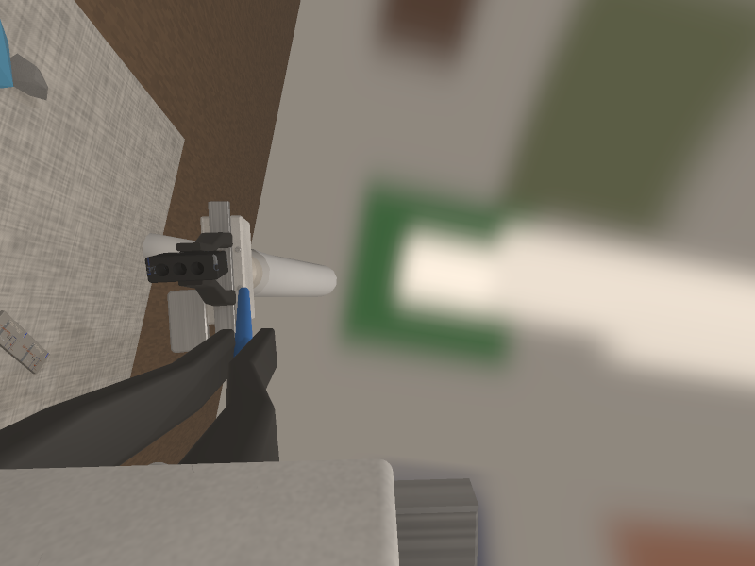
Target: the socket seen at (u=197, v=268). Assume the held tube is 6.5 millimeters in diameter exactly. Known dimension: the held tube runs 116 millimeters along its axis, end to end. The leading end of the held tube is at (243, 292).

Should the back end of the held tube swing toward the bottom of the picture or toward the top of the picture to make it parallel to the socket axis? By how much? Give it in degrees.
0°

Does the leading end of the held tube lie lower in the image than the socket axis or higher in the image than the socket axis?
Lower

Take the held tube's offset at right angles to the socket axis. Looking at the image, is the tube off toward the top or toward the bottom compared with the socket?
It's off toward the bottom of the image.

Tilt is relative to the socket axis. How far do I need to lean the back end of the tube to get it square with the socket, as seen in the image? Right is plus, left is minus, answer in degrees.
-11°

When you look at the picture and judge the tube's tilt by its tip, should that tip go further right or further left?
The tip should go further right.
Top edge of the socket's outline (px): (196, 261)
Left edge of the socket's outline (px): (190, 268)
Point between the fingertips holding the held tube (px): (248, 348)
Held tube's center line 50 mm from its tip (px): (243, 312)
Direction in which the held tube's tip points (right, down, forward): [-0.33, -0.17, 0.93]
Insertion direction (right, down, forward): [-0.15, -0.19, 0.97]
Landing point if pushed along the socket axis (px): (246, 289)
